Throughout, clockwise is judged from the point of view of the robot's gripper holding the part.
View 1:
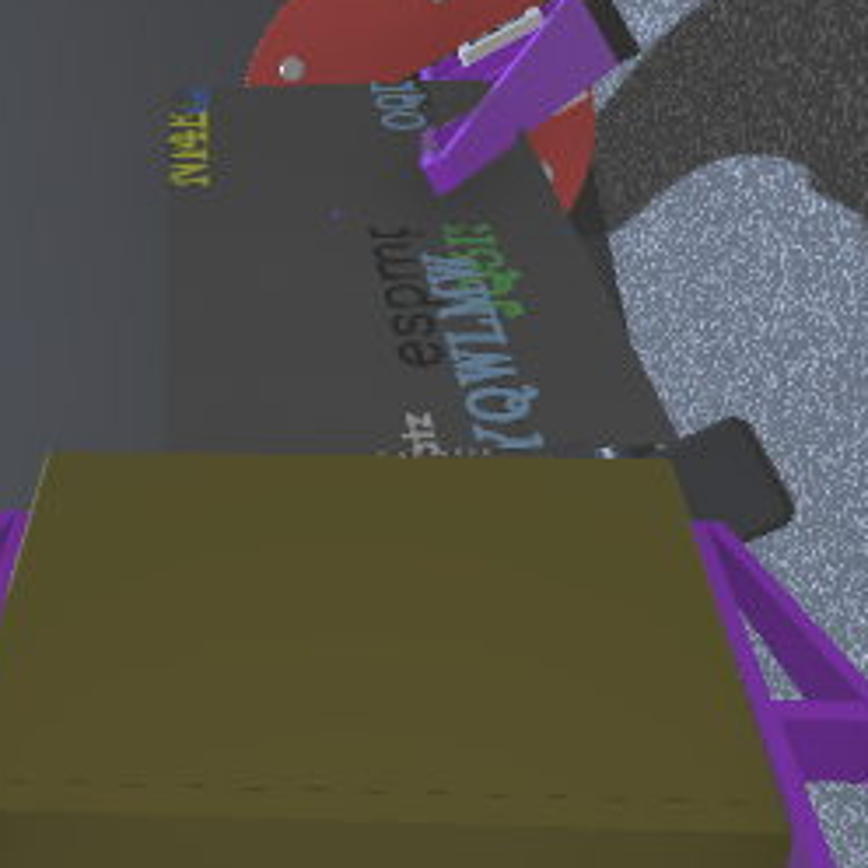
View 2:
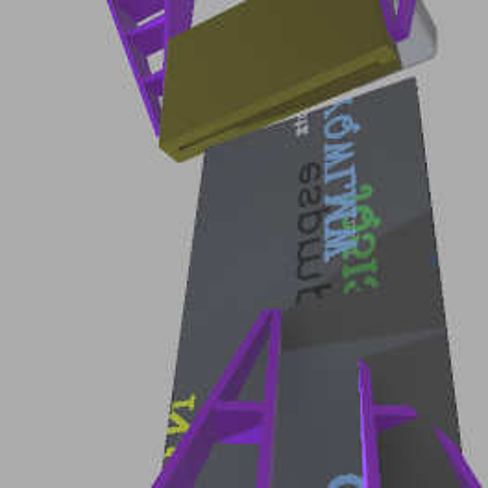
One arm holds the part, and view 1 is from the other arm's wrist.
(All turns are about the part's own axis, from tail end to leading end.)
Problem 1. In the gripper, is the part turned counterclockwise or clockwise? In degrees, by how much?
30 degrees counterclockwise

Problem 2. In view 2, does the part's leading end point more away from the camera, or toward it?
Away
